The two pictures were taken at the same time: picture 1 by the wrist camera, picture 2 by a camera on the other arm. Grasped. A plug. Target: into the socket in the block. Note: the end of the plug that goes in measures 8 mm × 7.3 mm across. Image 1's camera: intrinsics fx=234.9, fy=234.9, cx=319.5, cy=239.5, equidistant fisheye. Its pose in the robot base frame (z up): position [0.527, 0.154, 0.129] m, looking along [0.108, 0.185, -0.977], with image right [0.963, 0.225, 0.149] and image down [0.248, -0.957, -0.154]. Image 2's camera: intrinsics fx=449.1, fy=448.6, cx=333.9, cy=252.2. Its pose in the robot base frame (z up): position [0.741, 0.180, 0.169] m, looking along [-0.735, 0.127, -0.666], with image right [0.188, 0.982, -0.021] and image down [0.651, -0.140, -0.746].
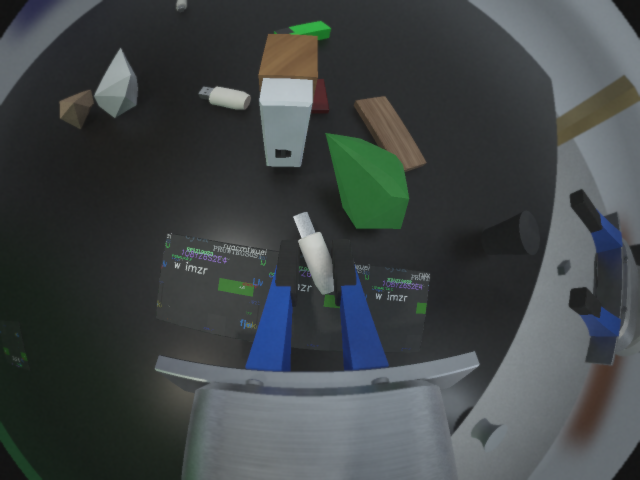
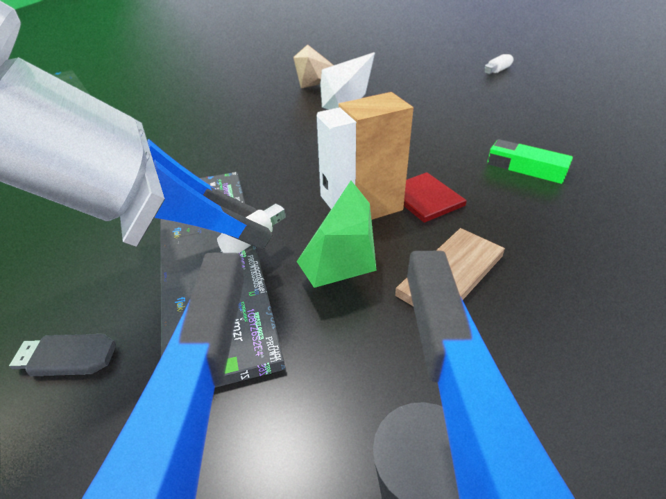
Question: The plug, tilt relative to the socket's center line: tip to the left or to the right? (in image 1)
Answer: Left
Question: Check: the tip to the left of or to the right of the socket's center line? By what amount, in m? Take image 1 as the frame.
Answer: 0.0098 m right
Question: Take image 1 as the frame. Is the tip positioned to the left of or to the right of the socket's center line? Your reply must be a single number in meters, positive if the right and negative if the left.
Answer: 0.0098
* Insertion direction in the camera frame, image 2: [0.91, -0.29, 0.30]
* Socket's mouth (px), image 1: (283, 153)
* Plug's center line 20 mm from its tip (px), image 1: (315, 251)
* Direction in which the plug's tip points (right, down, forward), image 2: [0.69, -0.51, 0.52]
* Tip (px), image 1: (300, 215)
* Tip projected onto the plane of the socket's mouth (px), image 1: (301, 158)
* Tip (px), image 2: (281, 211)
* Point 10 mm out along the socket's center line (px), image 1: (282, 170)
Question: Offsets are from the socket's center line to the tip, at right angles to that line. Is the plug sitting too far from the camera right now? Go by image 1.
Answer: Yes
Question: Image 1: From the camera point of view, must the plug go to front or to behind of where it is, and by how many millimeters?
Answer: To front, 5.0 mm
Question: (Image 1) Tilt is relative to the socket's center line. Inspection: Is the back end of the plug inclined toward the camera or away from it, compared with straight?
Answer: The back end is inclined 2° away from the camera.
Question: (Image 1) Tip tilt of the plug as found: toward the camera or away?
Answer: As found, the tip is tilted 2° toward the camera.
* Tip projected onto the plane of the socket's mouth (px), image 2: (332, 196)
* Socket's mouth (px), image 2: (325, 182)
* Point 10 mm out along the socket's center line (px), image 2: (310, 186)
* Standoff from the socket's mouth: 0.0326 m
